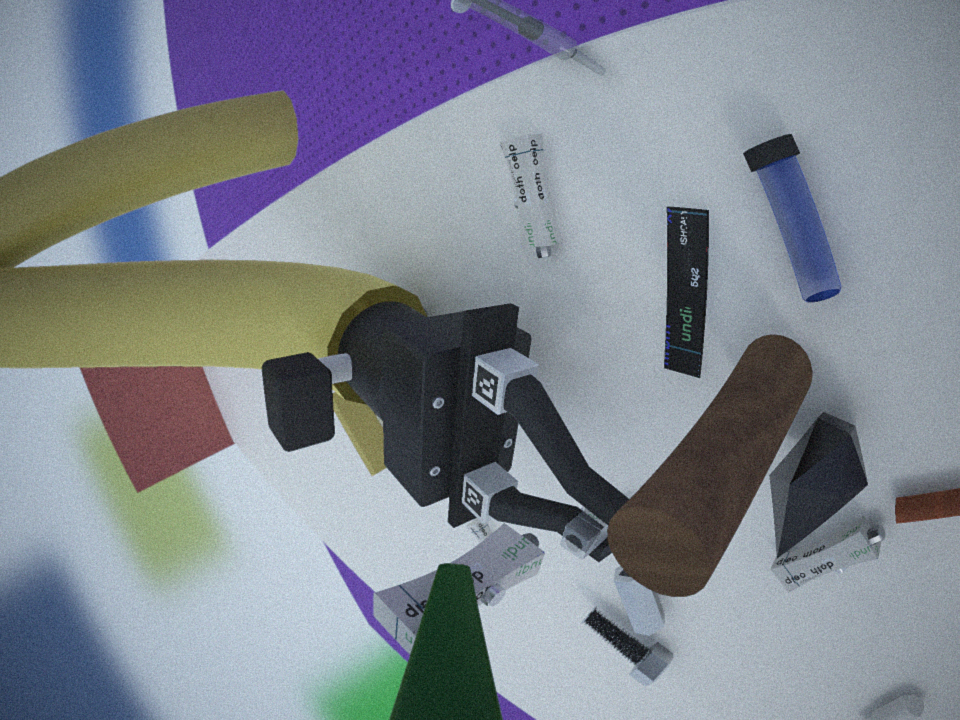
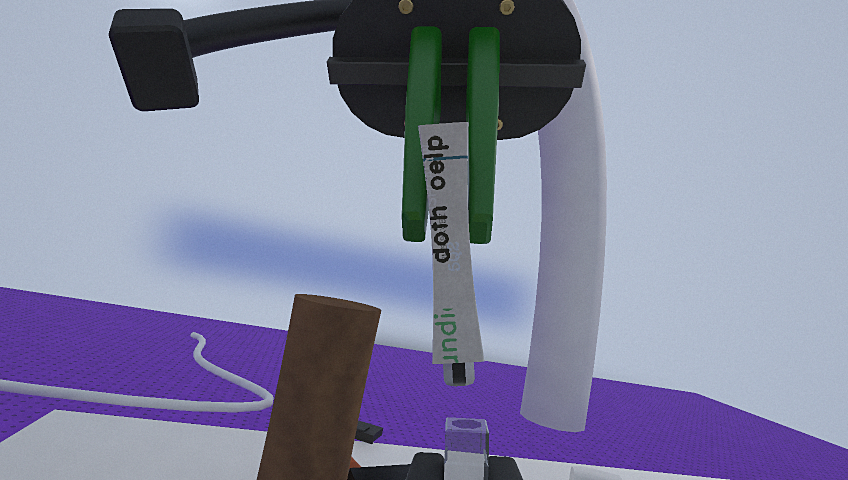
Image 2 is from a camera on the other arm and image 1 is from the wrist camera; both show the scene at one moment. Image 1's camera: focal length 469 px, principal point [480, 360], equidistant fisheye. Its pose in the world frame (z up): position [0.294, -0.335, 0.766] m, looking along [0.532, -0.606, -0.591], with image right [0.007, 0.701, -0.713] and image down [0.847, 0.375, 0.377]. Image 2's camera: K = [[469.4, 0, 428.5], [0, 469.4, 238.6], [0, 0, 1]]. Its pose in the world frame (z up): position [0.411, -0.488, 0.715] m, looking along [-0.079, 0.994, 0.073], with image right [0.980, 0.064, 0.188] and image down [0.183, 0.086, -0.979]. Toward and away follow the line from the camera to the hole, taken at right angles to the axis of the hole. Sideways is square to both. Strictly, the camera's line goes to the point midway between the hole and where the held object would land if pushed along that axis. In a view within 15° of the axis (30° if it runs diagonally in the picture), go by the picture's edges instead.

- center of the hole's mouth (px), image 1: [573, 543]
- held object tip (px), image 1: [532, 541]
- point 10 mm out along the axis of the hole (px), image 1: [554, 559]
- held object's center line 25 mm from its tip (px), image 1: [475, 577]
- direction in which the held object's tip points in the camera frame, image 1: [0.70, -0.15, 0.70]
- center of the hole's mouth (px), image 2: [466, 423]
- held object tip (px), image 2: [459, 383]
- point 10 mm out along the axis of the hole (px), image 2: [467, 379]
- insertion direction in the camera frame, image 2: [-0.04, 1.00, -0.08]
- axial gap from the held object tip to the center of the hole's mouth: 11.0 mm
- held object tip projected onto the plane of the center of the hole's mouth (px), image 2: [458, 436]
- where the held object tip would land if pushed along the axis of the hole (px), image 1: [553, 524]

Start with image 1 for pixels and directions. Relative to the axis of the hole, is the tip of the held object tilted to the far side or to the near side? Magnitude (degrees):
5° to the far side

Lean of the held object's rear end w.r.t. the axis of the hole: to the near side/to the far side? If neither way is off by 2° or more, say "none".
near side

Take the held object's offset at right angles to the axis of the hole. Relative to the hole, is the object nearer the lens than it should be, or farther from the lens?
Farther

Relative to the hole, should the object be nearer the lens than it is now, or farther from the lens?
Nearer

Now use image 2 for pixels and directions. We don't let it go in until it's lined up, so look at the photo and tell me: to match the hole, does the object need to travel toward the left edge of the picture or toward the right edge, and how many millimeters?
Toward the right edge, 1.8 mm

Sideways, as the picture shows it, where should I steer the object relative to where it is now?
Further right
